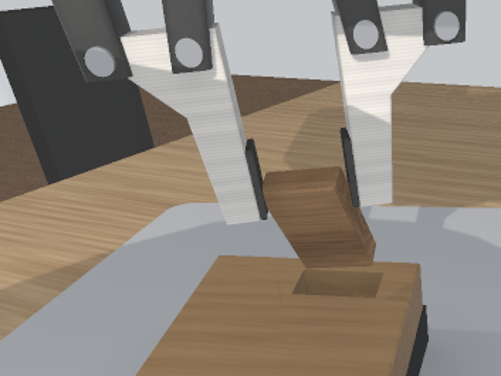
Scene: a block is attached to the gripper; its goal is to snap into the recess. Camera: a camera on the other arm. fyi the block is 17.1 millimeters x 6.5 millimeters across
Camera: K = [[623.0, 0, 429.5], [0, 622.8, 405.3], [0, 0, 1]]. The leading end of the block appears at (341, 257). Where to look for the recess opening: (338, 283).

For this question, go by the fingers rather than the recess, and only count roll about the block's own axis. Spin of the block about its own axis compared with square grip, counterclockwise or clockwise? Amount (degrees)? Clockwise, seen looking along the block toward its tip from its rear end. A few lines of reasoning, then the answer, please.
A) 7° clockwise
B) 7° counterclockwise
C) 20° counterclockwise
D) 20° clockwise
Across its tip, its midline runs from (311, 259) to (372, 256)
Square in the fingers, that would run from (311, 268) to (372, 247)
So it's rolled about 20° clockwise
=> D

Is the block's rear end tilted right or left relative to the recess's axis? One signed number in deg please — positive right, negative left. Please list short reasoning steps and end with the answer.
Tip at (341, 257)
20 mm back along its center line: (309, 199)
If it were straight, that would be at (329, 178)
The difference has a component of 22.6 px left
At about 4.61 px/mm, that's 22.6 / 4.61 = 4.9 mm
Its rear end leans asin(4.9 / 20) = 14° that way, so its tip points right
=> -14

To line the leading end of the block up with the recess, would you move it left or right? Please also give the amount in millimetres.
left, 1.9 mm

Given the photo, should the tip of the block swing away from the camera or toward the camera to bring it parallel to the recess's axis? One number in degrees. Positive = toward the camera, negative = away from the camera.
17

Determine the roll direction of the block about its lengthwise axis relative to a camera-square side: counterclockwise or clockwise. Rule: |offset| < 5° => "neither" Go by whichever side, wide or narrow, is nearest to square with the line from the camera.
clockwise

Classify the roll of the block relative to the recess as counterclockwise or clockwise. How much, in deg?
clockwise, 2°

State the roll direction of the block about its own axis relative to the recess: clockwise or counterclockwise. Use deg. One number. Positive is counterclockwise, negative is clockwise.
-2

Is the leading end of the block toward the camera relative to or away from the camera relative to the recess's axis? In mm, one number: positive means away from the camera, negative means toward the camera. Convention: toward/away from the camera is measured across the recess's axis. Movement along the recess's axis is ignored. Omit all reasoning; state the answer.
-7.0

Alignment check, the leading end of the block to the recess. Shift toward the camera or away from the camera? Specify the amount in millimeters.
away, 7.0 mm

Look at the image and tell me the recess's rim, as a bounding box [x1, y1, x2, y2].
[291, 269, 383, 298]

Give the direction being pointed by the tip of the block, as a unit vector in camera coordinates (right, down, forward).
[0.22, 0.42, 0.88]

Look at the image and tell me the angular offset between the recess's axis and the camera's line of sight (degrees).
57°

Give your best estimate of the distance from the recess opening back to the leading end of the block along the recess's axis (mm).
11.6 mm

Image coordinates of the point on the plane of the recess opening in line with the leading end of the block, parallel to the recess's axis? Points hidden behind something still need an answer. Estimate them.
(348, 297)

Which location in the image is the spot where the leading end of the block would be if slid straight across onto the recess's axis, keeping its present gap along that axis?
(331, 244)
